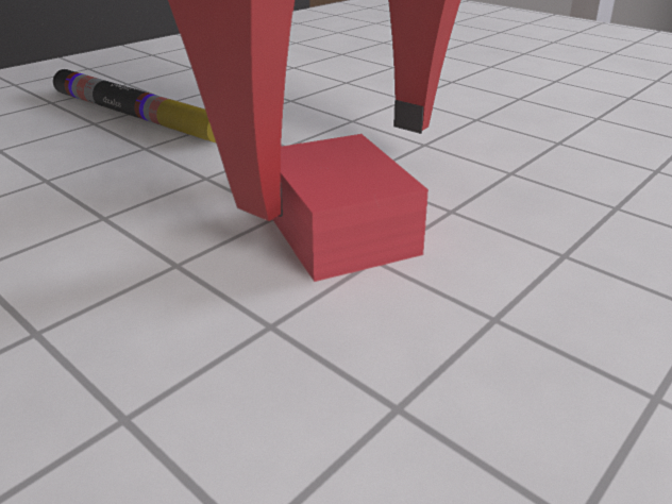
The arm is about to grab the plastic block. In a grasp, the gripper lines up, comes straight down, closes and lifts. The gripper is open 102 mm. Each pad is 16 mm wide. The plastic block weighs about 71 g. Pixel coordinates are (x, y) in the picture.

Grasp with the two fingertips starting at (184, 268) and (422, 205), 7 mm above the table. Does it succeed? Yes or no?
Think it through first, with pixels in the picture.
Way in: clear.
The fingers overlap it by 22 mm from their tips.
Width at the pads: 46 mm
Once gripped, the pads press on it head-on.
Weight: about 71 g
Center of mass: (340, 200), 7 mm horizontally from the middle of where it's gripped
The pads can hold that.
Answer: Yes
